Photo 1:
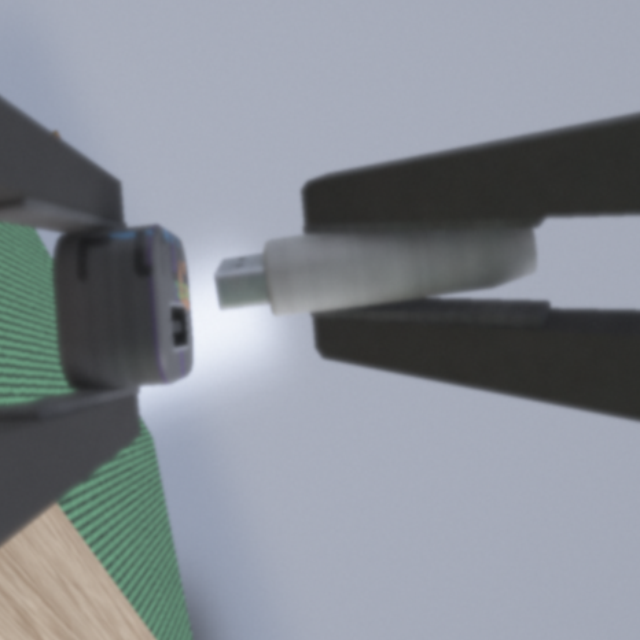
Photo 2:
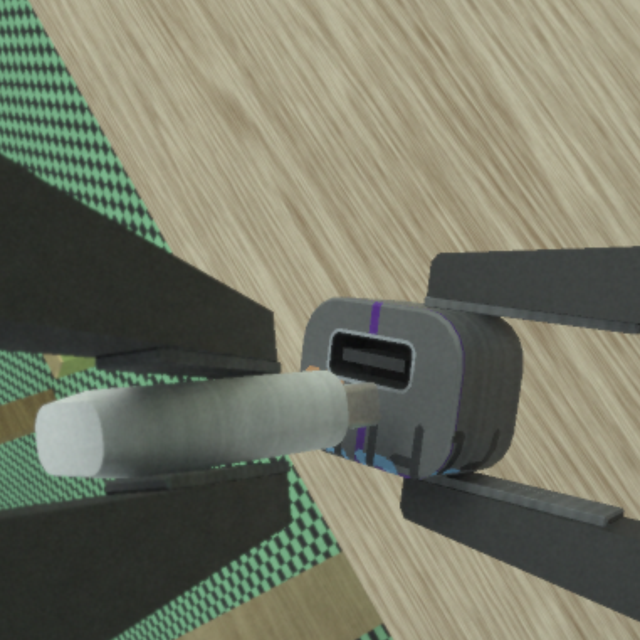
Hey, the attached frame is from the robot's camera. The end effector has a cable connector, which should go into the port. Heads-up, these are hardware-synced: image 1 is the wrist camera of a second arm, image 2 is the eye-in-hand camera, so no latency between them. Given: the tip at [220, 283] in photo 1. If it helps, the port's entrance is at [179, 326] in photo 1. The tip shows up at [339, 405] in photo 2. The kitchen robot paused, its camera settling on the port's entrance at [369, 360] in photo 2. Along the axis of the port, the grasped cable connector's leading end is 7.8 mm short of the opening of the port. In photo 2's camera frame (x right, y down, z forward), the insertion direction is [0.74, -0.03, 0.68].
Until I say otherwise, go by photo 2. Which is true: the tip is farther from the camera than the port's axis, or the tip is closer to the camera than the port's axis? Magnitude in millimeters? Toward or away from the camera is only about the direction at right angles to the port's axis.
1 mm closer
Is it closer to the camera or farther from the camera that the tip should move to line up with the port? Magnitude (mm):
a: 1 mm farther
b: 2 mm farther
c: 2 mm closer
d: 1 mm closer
a
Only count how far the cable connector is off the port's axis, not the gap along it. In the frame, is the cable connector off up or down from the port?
down
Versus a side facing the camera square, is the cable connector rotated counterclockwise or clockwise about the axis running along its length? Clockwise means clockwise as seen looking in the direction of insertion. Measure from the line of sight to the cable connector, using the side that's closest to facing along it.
clockwise
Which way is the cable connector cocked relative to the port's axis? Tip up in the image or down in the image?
up
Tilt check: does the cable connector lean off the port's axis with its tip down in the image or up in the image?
up
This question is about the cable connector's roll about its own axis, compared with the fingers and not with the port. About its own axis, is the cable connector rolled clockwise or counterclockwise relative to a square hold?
clockwise
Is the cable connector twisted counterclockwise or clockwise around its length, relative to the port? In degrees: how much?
13° counterclockwise
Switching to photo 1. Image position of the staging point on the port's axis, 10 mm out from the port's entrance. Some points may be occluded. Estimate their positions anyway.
[238, 321]
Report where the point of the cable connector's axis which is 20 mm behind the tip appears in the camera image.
[346, 266]
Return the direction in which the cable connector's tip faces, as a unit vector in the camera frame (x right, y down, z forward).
[-0.96, 0.14, 0.23]
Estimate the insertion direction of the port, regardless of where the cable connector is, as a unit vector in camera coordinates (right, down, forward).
[-0.97, 0.09, 0.22]
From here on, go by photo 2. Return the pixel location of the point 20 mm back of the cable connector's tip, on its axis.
[236, 418]
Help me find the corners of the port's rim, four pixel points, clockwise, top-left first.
[333, 330], [414, 345], [408, 391], [328, 373]
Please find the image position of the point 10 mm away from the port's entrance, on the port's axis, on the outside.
[323, 360]
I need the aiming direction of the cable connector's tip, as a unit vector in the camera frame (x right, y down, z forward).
[0.74, -0.08, 0.67]
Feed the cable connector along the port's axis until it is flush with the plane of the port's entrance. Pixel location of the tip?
[374, 403]
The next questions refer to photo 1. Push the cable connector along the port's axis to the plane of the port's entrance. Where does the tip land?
[174, 288]
